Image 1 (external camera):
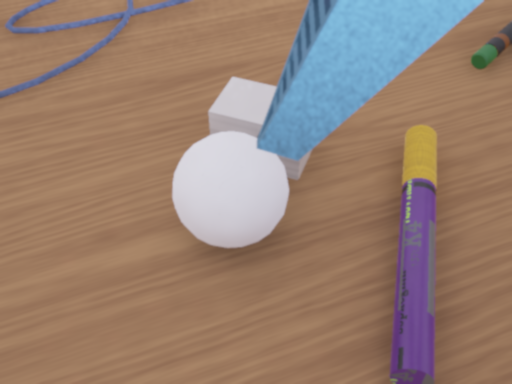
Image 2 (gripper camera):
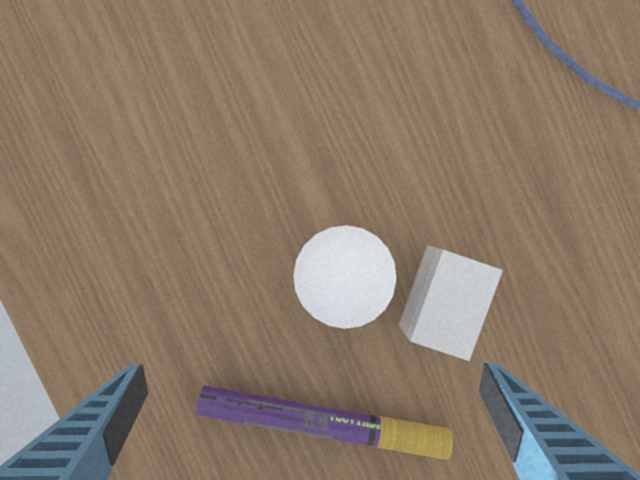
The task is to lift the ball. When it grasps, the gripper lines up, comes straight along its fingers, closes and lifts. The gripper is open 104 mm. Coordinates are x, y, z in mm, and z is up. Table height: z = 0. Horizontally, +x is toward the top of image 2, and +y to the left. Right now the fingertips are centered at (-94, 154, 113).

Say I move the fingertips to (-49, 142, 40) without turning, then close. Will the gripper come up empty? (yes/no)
yes
